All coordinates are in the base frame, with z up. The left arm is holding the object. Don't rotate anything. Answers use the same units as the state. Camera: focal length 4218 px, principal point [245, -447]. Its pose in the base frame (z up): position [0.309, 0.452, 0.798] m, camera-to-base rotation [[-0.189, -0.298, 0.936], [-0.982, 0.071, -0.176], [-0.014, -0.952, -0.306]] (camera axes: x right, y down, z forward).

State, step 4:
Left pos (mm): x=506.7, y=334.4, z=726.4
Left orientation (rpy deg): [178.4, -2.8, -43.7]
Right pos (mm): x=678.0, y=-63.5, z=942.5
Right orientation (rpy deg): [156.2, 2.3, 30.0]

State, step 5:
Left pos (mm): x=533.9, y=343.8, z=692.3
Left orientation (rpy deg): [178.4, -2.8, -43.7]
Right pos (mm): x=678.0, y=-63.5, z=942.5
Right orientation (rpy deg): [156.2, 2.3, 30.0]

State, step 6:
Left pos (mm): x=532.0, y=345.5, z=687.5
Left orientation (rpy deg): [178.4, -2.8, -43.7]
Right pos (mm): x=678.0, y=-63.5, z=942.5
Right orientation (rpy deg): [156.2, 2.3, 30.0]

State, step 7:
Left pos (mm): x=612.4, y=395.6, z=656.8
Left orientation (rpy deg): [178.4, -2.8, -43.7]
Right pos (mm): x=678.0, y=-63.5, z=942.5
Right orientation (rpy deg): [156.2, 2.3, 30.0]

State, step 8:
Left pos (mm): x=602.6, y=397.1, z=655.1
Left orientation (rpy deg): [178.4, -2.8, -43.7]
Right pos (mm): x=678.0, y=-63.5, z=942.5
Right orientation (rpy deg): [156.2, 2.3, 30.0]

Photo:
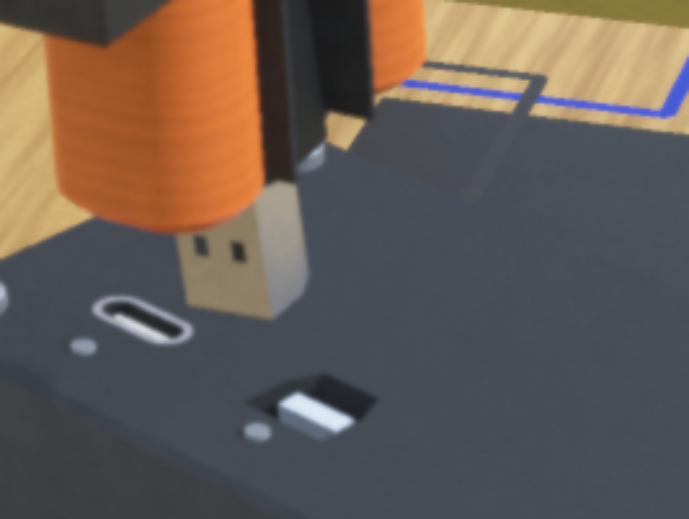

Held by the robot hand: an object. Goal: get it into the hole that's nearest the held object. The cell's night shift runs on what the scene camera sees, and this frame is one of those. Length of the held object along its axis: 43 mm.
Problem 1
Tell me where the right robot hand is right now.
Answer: x=678.0, y=-63.5, z=942.5
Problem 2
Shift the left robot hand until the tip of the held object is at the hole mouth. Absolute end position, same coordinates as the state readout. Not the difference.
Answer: x=604.8, y=391.8, z=643.6
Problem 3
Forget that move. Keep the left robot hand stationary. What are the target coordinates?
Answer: x=602.6, y=397.1, z=655.1
